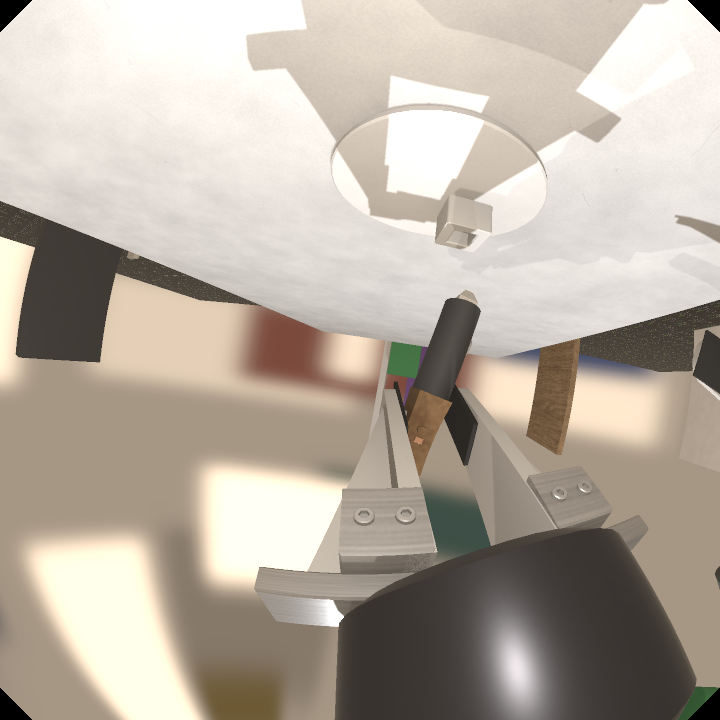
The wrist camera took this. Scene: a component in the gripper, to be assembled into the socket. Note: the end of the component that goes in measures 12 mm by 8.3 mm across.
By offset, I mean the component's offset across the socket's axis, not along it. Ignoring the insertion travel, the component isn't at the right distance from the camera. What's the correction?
Bring it closer to the camera.
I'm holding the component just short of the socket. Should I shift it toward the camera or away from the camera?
I should shift it toward the camera.
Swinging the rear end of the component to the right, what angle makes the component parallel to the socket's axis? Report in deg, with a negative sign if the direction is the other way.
12
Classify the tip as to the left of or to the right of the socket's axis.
Right
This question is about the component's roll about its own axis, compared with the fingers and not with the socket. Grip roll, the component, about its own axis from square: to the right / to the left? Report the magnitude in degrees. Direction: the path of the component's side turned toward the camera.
1° left
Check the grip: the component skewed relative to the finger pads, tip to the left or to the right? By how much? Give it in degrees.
22° right
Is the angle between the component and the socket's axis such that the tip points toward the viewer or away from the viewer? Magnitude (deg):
5° away
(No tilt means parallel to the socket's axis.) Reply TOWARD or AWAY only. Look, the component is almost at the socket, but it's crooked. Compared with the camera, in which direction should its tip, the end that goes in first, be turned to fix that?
TOWARD
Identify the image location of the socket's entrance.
(461, 238)
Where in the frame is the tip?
(467, 292)
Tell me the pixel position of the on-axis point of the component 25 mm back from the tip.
(448, 345)
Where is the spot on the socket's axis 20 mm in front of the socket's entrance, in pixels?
(457, 280)
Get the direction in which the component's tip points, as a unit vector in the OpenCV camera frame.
[0.38, -0.92, 0.03]
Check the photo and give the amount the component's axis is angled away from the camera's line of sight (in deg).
69
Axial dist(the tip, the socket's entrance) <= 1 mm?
No
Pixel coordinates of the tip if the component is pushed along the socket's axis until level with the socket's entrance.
(471, 242)
